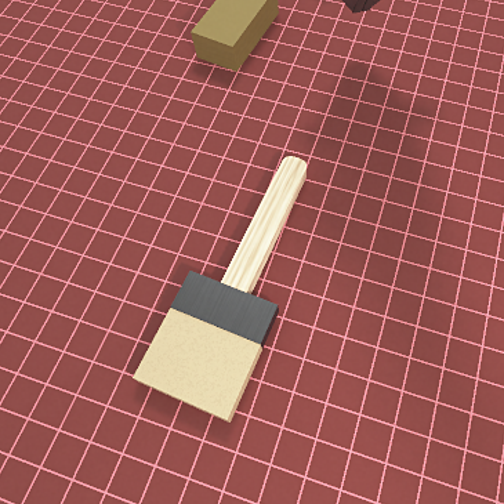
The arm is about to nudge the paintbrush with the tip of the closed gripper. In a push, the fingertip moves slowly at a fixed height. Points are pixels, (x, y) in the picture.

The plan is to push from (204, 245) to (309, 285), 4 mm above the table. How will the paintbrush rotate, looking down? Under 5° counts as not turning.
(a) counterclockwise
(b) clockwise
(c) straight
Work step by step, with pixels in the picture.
In the picture, it goes mostly right.
The center of mass is at (231, 298).
The push's line passes above the center of mass.
Pushing right, above the center of mass, turns it clockwise.
Answer: b
